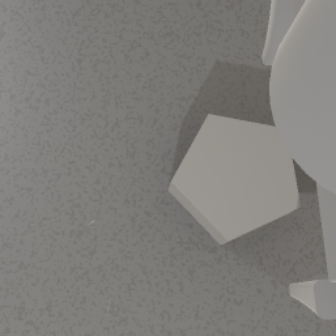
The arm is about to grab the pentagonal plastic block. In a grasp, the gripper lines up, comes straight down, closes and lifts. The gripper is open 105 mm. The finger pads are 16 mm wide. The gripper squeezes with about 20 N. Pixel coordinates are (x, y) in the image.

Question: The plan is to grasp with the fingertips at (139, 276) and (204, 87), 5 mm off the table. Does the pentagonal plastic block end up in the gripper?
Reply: Yes.
